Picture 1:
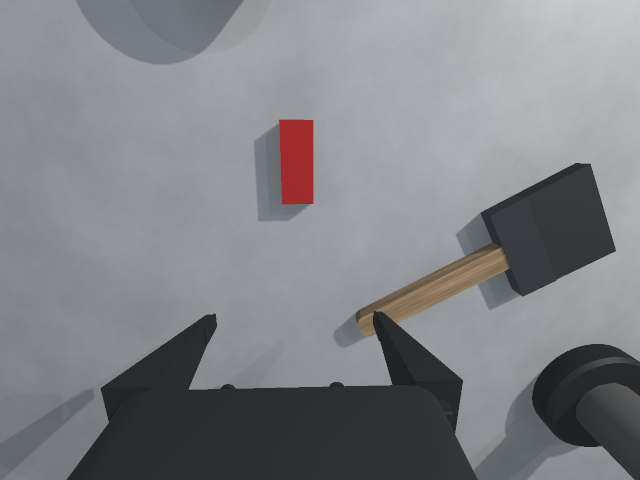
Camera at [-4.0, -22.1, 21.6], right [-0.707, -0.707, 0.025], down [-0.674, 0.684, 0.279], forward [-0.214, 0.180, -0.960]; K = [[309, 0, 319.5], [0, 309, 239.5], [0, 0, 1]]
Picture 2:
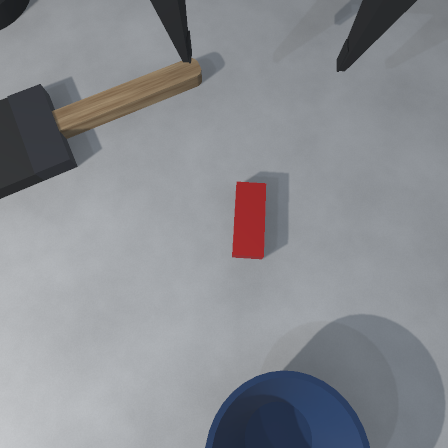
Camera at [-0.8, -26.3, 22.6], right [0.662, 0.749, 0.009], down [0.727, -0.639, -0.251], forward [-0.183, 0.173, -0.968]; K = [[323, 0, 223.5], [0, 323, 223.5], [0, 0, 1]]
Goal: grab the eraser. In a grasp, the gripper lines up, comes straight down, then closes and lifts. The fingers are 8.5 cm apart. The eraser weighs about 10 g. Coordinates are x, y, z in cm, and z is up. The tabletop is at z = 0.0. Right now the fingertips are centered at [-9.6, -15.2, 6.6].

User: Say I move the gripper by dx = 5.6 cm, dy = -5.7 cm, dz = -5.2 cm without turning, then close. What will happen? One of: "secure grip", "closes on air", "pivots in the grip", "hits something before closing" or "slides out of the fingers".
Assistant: closes on air
